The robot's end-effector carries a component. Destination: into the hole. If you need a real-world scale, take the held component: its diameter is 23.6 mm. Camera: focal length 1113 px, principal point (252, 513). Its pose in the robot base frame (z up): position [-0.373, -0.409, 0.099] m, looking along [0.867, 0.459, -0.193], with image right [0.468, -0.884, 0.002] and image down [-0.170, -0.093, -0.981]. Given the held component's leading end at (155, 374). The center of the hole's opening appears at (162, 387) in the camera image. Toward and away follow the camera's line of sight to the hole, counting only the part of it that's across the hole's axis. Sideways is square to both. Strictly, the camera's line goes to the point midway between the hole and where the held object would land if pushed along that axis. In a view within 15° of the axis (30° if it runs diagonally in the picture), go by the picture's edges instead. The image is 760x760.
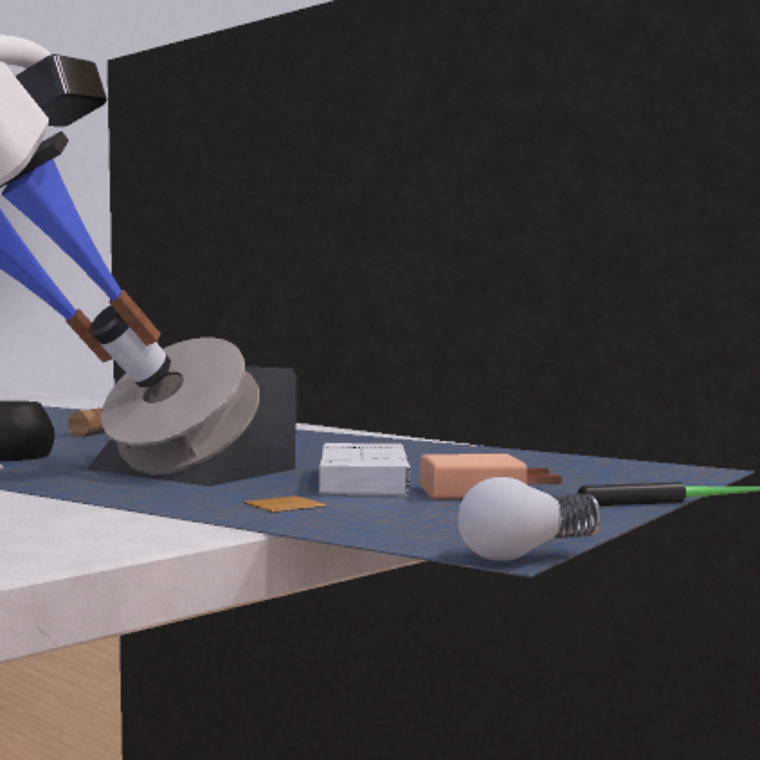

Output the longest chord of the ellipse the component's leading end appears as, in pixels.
35
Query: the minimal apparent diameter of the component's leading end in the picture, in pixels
15
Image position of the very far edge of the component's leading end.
(152, 367)
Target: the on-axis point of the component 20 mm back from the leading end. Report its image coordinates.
(134, 349)
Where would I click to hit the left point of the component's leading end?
(142, 385)
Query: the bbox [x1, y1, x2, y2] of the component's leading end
[141, 361, 169, 387]
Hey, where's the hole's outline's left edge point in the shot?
(141, 398)
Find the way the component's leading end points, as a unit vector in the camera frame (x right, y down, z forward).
[0.55, 0.62, 0.56]
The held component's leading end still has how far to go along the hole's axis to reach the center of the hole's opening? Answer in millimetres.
4.9 mm
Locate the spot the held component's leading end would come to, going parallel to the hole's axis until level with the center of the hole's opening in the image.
(159, 381)
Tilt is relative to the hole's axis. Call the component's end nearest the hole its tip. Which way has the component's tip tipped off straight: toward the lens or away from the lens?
Toward the lens, by 4.4°.
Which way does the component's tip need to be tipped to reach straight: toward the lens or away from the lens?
Away from the lens, by 4.4°.
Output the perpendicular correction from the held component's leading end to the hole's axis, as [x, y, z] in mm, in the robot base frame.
[-4.6, -4.6, -2.9]
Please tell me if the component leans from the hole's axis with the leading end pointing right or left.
right
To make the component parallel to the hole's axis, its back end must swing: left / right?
right
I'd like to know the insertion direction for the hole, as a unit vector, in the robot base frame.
[0.61, -0.11, -0.78]
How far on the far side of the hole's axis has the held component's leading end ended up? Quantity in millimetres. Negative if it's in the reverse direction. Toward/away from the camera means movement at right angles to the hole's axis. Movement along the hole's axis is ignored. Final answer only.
7.1
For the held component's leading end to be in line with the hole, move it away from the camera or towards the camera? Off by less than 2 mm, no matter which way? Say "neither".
towards
